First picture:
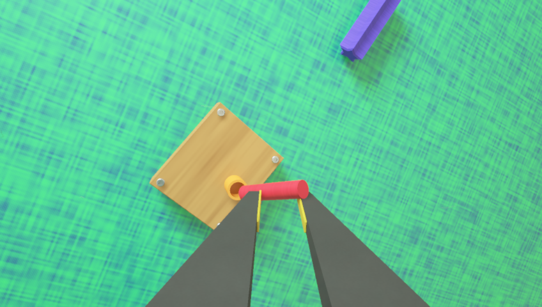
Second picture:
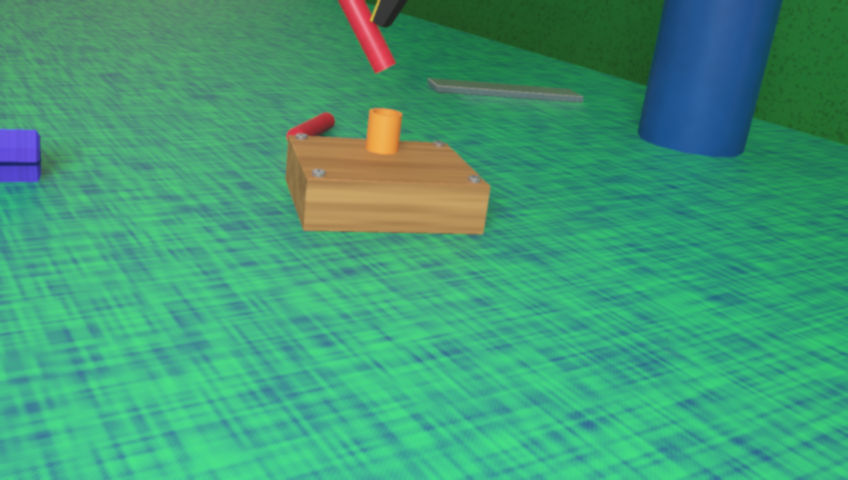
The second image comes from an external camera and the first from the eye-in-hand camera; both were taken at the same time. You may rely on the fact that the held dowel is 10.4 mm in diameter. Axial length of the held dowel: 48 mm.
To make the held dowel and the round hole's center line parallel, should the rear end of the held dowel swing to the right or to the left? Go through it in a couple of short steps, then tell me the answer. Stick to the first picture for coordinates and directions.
Tip at (244, 193)
30 mm back along its center line: (278, 190)
If it were straight, that would be at (254, 206)
The difference has a component of 26.3 px to the right
At about 1.67 px/mm, that's 26.3 / 1.67 = 15.7 mm
Its rear end leans asin(15.7 / 30) = 32° that way, so its tip points to the left
Final answer: left
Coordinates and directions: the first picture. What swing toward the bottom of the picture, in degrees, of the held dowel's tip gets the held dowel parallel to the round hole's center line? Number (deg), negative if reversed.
-12
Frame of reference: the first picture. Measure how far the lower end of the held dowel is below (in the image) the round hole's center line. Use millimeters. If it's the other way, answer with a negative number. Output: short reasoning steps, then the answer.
Tip at (244, 193), round hole at (237, 189)
Gap along the axis ≈ 19.9 mm
Pushed straight in, it lands at (239, 186)
Its miss has a component of 2.9 px toward the top of the picture
Scale that way ≈ 1.37 px/mm
Offset = 2.9 / 1.37 = 2.1 mm
Final answer: -2.1
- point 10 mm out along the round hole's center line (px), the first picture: (240, 193)
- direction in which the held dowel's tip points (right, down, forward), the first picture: [-0.74, 0.14, 0.66]
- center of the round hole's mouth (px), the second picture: (385, 112)
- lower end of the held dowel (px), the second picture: (385, 68)
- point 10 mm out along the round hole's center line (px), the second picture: (388, 90)
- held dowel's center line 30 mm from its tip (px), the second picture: (353, 5)
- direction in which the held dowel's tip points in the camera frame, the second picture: [0.45, 0.87, 0.21]
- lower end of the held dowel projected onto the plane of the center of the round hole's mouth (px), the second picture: (381, 112)
